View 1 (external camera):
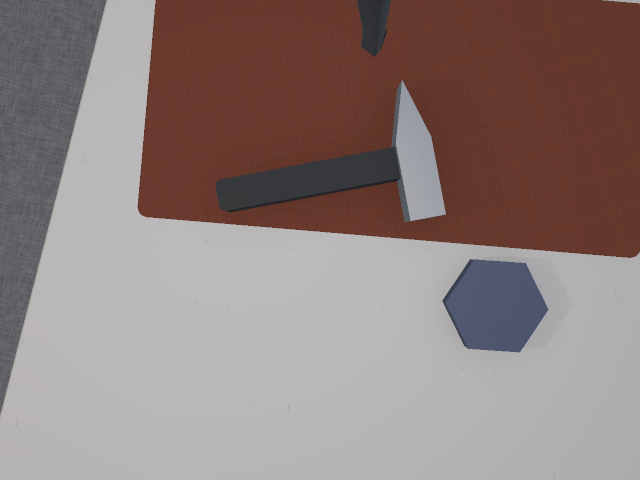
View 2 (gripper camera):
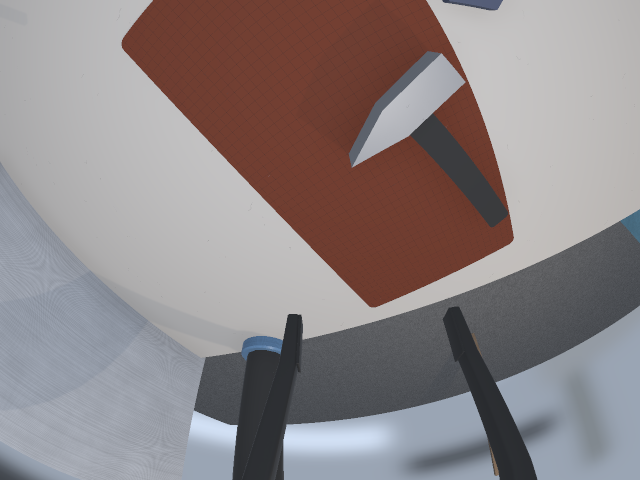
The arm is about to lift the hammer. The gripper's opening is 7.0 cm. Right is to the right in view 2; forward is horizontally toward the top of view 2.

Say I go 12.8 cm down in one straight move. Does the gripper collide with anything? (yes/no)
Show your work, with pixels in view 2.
Path of the gripper's tip: (377, 318) to (353, 183)
Height above the table: 15.5 cm to 2.7 cm
Nothing is in the way.
Answer: no
